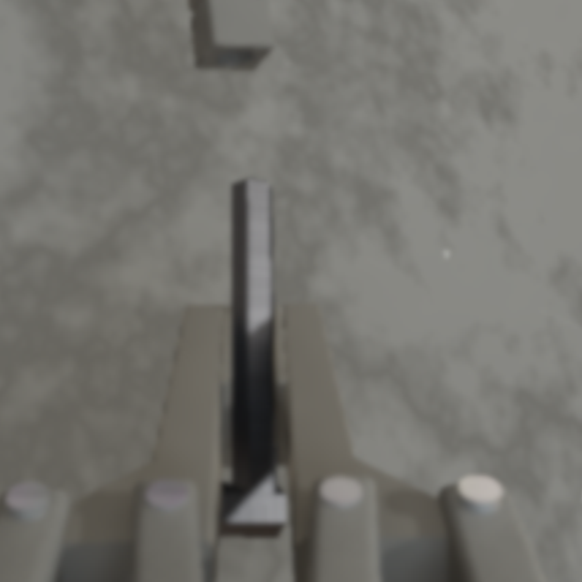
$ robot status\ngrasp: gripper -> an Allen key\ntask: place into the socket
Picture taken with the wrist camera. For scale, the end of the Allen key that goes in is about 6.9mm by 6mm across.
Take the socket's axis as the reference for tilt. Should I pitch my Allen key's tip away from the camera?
No.
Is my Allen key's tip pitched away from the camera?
Yes.
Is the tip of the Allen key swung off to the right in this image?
Yes.
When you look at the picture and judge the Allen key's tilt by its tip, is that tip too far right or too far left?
The tip is too far right.
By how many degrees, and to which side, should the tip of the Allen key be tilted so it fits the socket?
7° to the left
